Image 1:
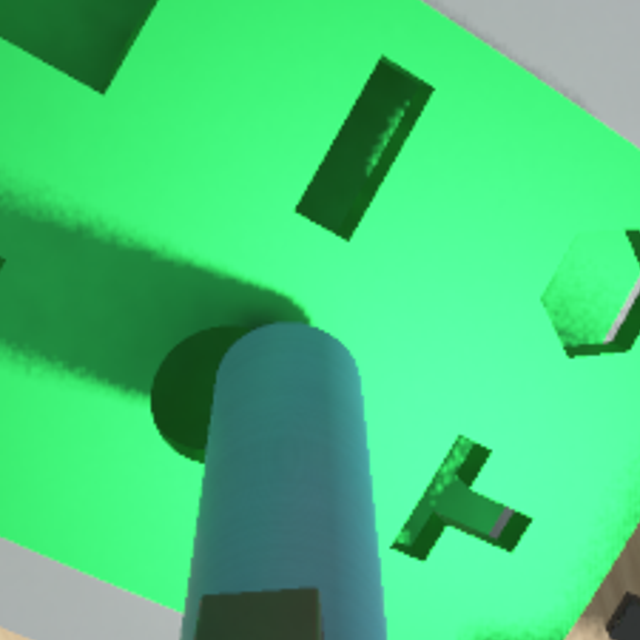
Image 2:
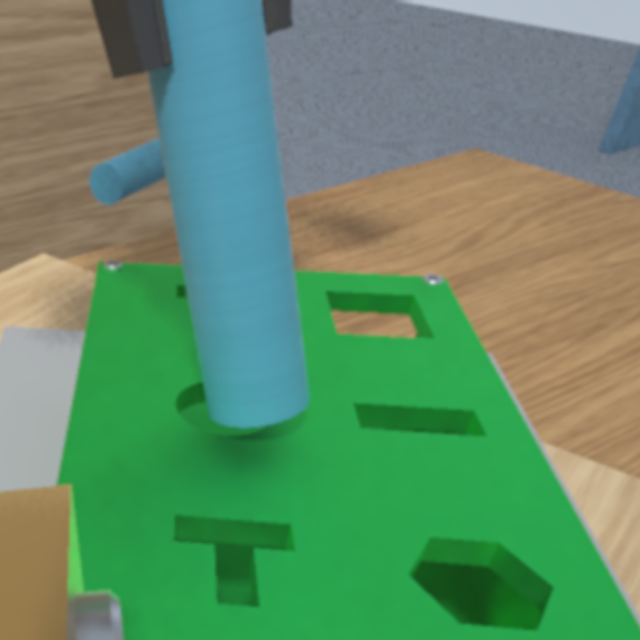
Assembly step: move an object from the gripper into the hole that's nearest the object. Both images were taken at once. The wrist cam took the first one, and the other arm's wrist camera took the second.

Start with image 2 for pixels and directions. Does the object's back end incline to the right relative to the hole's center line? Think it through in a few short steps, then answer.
Leading end at (258, 404)
50 mm back along its center line: (229, 211)
If it were straight, that would be at (292, 216)
The difference has a component of 64.5 px to the left
At about 4.53 px/mm, that's 64.5 / 4.53 = 14.2 mm
Its back end leans asin(14.2 / 50) = 16° that way, so its leading end points to the right
Answer: no

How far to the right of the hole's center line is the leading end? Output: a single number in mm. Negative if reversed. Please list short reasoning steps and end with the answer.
Leading end at (258, 404), hole at (224, 406)
Gap along the axis ≈ 6.2 mm
Pushed straight in, it lands at (254, 424)
Its miss has a component of 32.7 px to the right
Scale that way ≈ 3.84 px/mm
Offset = 32.7 / 3.84 = 8.5 mm
Answer: 8.5

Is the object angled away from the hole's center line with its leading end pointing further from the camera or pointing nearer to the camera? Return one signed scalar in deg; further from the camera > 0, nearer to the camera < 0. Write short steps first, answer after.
If it were straight, the object would be seen about 57° from end-on
It's seen about 65° from end-on
Its back end leans 65 - 57 = 8° further from the camera, so its leading end points nearer to the camera
Answer: -8

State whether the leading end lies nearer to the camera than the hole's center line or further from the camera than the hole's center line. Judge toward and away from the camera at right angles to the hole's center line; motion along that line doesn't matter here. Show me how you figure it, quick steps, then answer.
Image 2: leading end at (258, 404), hole at (224, 406)
Image 1: leading end at (288, 388), hole at (223, 396)
Let g be the gap along the axis, d the offset away from image 2's camera, and s the offset to the right in image 2
s ≈ 8.5 mm
In image 2 it looks 1.7 mm out along the axis: 0.83 g + 0.55 d - 0.01 s = 1.7
In image 1 it looks 5.3 mm out along the axis: 0.4 g - 0.87 d - 0.3 s = 5.3
Solving: g = 6.2 mm, d = -6.2 mm
Answer: nearer
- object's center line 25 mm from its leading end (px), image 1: (287, 462)
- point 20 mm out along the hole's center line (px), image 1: (251, 437)
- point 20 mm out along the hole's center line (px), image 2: (234, 342)
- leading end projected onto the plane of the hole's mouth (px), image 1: (279, 377)
